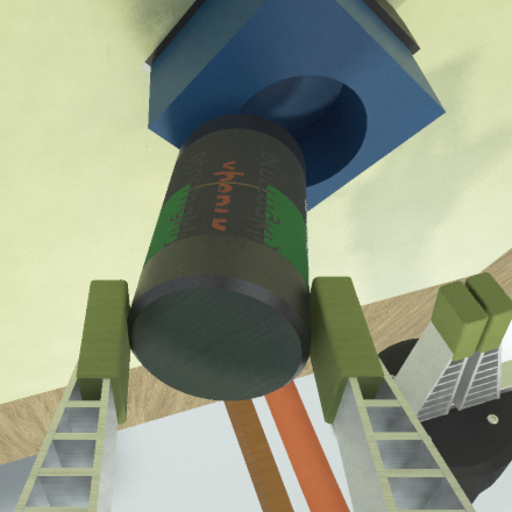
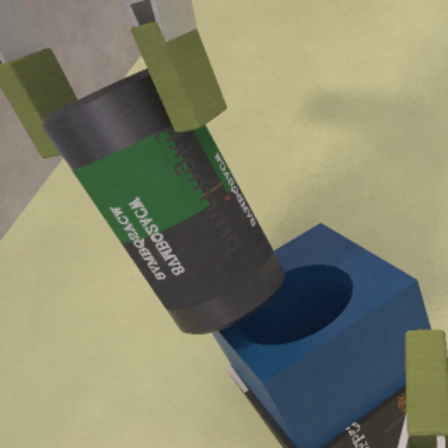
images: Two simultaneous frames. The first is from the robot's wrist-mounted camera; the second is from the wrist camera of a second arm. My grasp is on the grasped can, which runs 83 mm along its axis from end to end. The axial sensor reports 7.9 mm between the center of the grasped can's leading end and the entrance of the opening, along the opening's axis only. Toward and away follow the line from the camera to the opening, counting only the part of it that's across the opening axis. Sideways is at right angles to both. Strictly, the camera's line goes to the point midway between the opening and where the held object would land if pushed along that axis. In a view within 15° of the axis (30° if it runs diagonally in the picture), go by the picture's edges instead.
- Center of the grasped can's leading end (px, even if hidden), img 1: (239, 170)
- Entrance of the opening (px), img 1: (296, 138)
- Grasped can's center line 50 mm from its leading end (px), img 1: (226, 261)
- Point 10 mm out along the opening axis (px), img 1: (300, 155)
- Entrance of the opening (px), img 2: (294, 302)
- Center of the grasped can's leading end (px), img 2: (234, 302)
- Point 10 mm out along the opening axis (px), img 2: (285, 282)
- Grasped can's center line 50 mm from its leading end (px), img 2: (163, 183)
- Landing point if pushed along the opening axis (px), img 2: (243, 317)
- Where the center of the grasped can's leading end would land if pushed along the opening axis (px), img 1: (237, 156)
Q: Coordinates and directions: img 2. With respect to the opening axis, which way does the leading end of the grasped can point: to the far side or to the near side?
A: Near side
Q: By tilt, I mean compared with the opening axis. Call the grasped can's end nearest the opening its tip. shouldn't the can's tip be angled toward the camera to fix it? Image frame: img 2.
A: no
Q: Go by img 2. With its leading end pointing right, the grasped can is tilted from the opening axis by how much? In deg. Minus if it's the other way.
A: 3
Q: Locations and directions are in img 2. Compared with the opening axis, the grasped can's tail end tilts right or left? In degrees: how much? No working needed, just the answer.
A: Left, 3°
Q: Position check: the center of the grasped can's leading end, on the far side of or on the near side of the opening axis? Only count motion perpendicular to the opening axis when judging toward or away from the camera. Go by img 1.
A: Far side
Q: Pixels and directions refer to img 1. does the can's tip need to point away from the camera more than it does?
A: no
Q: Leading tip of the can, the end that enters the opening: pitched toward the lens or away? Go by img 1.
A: Away
